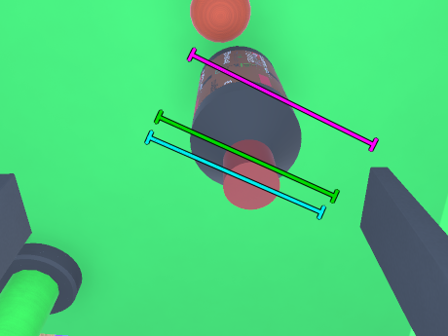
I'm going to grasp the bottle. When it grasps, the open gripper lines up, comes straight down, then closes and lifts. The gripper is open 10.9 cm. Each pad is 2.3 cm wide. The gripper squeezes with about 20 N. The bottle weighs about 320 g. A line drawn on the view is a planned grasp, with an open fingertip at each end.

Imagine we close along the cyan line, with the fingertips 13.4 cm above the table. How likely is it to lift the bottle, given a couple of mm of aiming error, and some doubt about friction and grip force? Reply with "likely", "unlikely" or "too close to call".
likely
